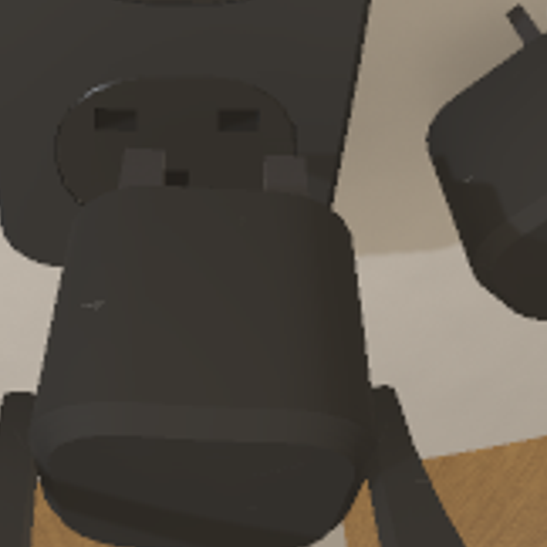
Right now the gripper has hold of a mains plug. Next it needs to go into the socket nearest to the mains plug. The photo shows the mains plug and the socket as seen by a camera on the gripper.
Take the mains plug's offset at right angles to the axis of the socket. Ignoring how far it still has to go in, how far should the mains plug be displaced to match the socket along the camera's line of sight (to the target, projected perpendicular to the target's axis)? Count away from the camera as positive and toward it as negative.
+5.7 mm
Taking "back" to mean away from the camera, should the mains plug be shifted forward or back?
back
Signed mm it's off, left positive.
-5.8 mm
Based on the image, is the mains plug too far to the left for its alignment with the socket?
No
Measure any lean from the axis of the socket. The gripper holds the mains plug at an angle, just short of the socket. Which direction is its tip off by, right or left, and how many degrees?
Right, 5 degrees
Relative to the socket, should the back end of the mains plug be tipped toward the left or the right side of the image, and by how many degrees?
Toward the right side, 5 degrees
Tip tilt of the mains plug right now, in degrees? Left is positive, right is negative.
-5°
